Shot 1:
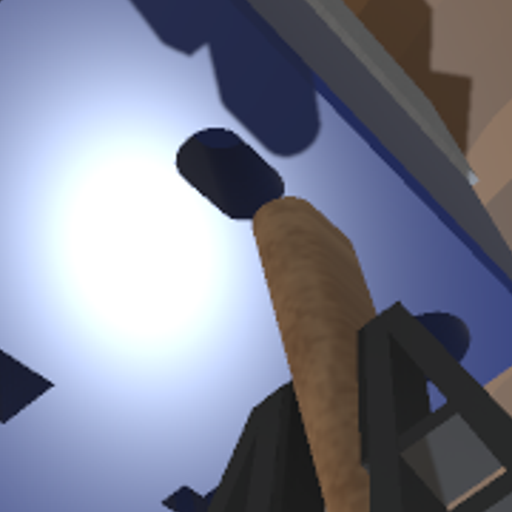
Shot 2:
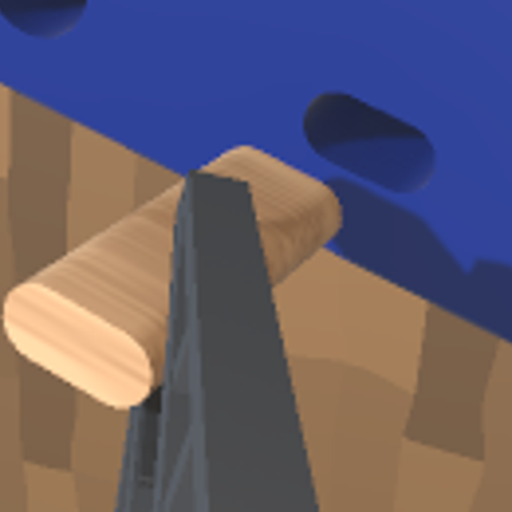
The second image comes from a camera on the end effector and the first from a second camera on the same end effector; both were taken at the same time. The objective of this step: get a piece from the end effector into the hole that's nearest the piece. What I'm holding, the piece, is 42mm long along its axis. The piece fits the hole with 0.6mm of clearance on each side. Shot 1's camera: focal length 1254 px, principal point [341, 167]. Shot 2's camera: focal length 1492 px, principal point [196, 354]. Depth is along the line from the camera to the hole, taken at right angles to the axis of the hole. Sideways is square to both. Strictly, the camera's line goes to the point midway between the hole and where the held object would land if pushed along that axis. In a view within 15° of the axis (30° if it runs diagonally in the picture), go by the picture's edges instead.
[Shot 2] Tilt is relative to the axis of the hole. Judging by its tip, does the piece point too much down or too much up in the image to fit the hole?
down
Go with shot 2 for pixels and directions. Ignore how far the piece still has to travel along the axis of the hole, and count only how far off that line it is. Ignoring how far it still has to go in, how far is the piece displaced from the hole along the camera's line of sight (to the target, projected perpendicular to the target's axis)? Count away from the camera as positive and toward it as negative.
+5.4 mm
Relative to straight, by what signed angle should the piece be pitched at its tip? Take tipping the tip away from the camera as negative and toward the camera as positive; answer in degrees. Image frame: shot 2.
+3.4°
